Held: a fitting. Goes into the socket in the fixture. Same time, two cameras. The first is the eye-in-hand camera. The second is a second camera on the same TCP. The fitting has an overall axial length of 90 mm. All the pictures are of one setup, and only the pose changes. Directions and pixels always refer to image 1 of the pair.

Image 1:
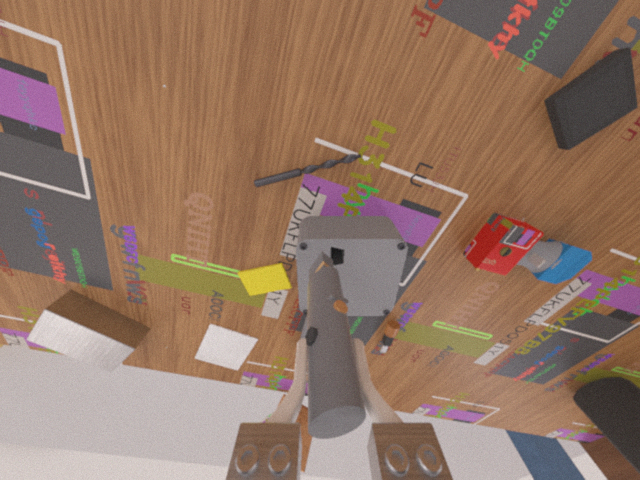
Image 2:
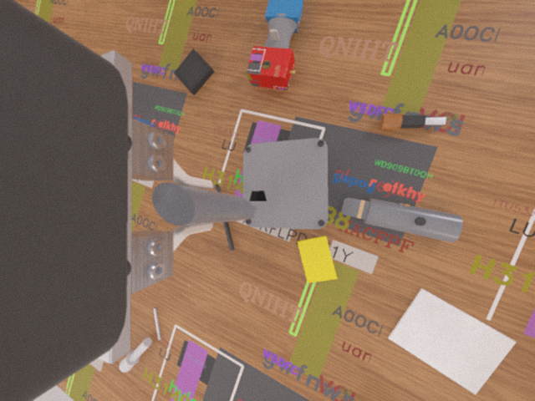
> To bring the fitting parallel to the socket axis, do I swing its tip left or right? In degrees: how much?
Right, 2°
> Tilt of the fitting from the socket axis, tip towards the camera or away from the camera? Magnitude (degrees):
Away, 1°
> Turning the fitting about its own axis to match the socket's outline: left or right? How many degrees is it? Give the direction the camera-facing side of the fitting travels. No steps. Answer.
Left, 30°
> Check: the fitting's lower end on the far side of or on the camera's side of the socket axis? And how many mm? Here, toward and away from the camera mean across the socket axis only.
Camera's side, 4.9 mm
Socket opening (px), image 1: [337, 256]

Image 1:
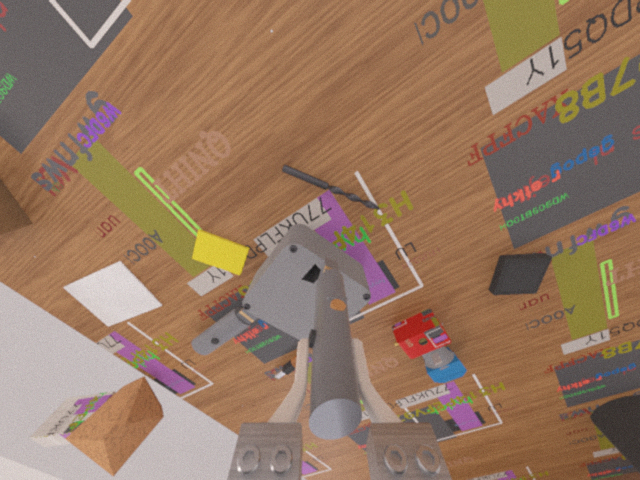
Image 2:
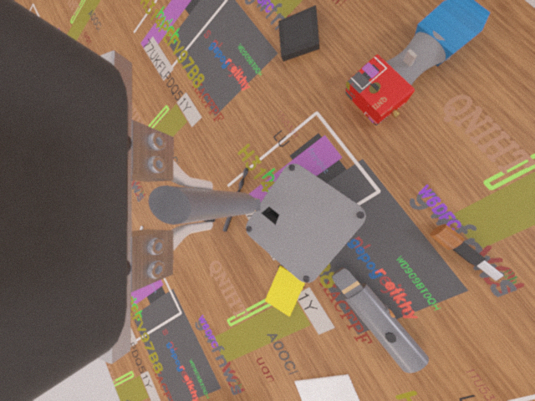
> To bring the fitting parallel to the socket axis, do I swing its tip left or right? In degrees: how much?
0°
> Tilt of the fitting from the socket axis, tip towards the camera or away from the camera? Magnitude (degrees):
0°
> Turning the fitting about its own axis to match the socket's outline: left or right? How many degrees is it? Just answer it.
Right, 23°
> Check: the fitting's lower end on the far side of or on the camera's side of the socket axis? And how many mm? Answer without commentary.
Camera's side, 12.7 mm
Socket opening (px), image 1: [313, 275]

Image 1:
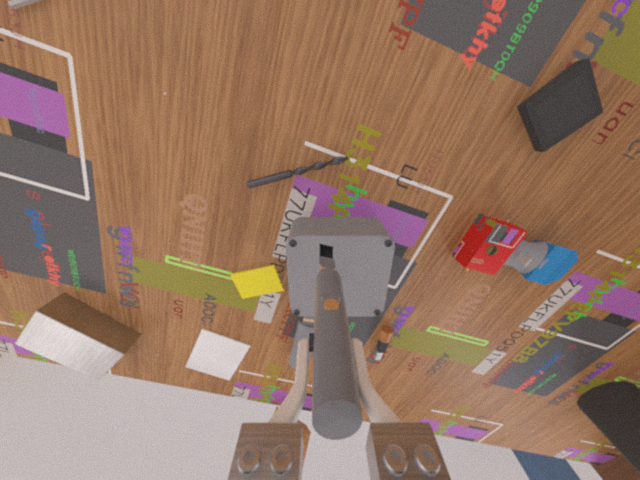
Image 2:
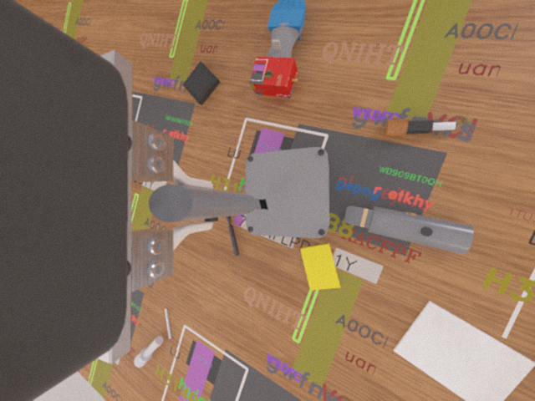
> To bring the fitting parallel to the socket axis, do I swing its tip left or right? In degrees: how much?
0°
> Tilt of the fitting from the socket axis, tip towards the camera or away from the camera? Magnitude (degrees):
0°
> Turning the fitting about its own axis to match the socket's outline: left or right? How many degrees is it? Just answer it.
0°
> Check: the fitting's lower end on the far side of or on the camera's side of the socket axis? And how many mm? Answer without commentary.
0.0 mm
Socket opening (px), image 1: [326, 254]

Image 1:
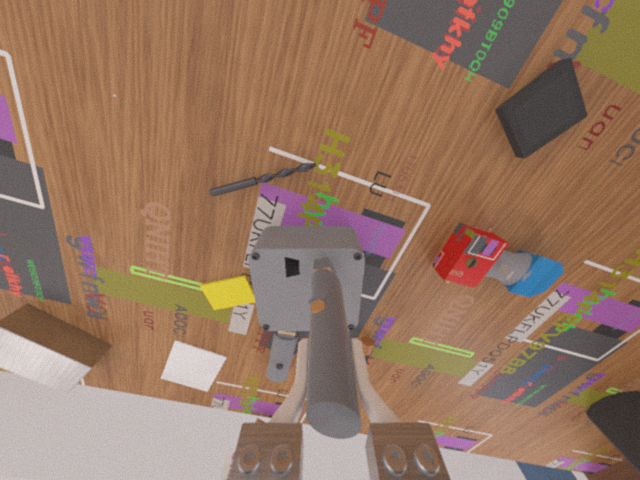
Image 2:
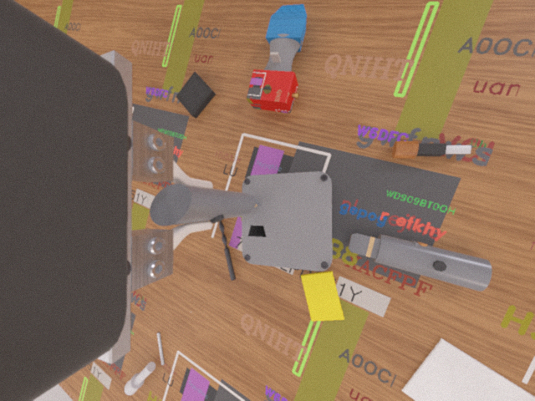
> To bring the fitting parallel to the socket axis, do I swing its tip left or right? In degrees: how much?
0°
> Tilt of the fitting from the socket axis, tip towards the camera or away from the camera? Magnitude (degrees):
0°
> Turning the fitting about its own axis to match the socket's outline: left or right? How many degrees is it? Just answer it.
Right, 26°
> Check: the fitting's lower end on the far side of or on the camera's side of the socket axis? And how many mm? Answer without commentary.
Camera's side, 4.7 mm
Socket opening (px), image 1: [292, 267]

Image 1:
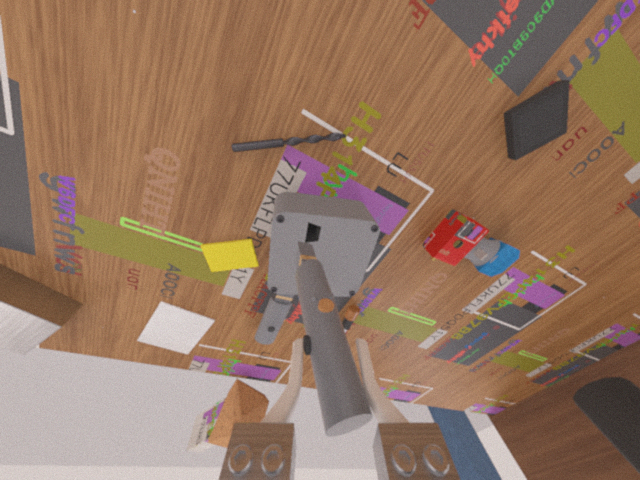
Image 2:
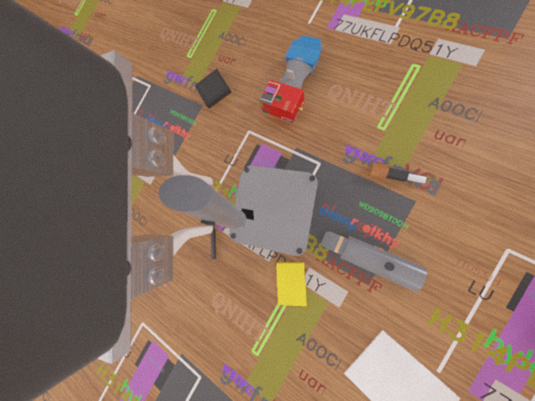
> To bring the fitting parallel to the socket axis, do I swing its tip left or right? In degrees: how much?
Right, 6°
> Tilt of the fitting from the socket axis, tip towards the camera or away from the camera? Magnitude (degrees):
Towards, 7°
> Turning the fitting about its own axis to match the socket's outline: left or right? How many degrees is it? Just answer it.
Right, 2°
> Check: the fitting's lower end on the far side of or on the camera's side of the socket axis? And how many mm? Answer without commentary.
Camera's side, 1.7 mm
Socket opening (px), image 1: [313, 233]

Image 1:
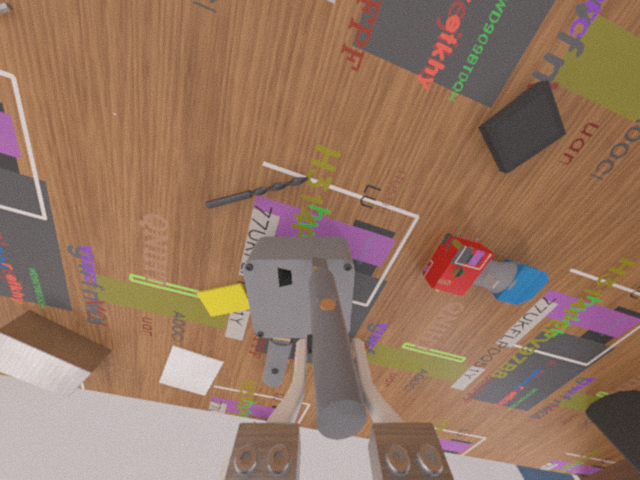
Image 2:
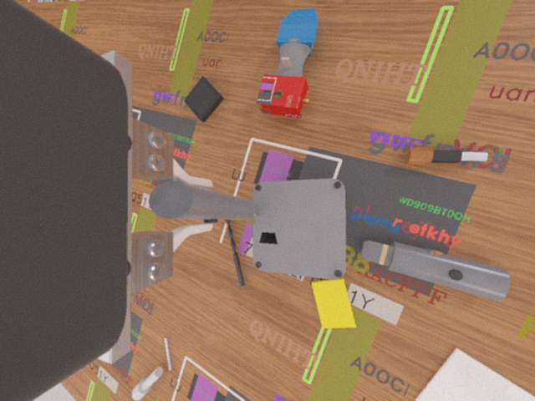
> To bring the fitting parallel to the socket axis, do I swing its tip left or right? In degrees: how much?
Right, 4°
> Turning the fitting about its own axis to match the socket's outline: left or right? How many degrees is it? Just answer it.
0°
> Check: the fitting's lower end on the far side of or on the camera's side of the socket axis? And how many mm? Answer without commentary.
Camera's side, 15.6 mm
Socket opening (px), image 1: [285, 277]
